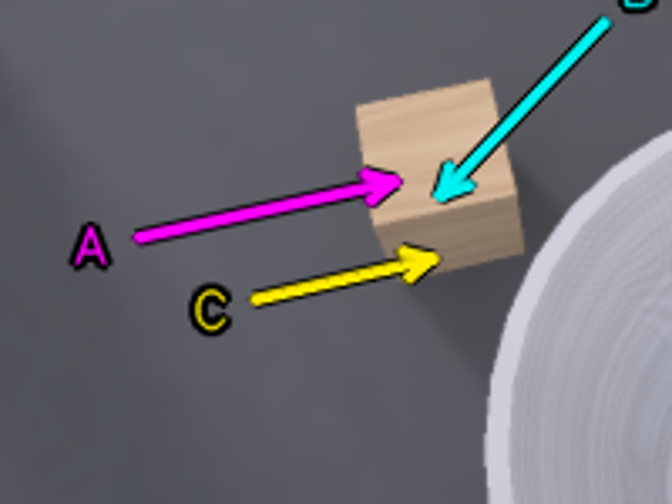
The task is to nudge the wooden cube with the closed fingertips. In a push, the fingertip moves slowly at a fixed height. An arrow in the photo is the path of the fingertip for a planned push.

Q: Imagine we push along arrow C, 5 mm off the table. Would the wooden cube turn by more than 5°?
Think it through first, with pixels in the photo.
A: The push goes from (255, 299) to (432, 258).
In the photo, it goes mostly right.
The center of mass is at (442, 181). Projected to the push's height, it's at (448, 202).
The push's line passes below the center of mass.
Pushing right, below the center of mass, turns it counterclockwise.
Answer: Yes.
